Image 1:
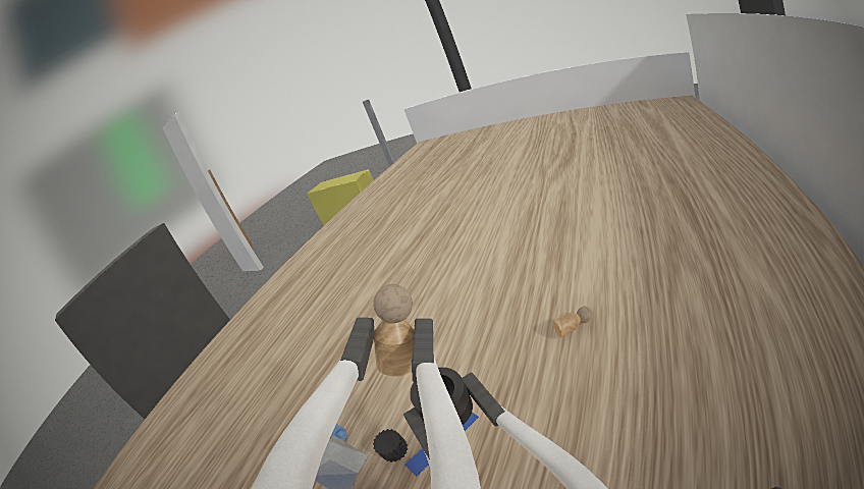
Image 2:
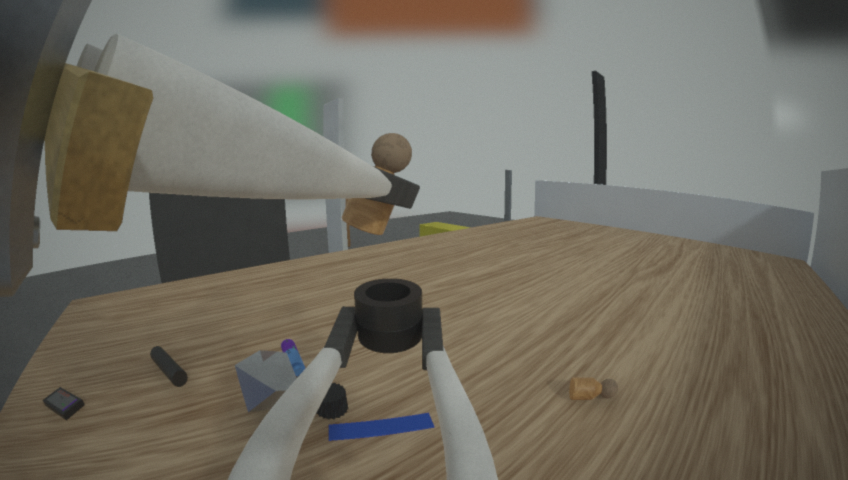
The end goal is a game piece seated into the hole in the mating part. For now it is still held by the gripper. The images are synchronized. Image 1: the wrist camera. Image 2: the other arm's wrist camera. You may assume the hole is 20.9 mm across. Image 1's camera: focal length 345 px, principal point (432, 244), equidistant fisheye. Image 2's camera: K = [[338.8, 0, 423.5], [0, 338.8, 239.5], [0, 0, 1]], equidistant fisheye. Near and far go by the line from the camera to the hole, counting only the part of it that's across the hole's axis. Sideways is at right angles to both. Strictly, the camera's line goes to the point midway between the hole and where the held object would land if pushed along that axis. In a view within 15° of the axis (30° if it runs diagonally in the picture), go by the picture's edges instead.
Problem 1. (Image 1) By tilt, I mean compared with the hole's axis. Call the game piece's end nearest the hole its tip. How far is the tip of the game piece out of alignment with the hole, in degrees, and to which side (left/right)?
23 degrees, left
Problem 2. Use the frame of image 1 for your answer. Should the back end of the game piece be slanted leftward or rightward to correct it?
It should be slanted leftward.
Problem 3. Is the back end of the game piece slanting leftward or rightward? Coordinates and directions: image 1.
It slants rightward.
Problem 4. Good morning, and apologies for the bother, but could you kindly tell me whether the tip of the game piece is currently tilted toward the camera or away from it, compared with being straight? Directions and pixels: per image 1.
Toward
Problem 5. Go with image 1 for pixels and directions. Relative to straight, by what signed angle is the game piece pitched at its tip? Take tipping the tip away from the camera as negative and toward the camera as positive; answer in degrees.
+8°
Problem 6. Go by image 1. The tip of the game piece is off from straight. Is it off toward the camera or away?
toward
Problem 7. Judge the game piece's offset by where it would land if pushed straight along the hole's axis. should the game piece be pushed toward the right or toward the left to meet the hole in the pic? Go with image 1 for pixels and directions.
toward the right
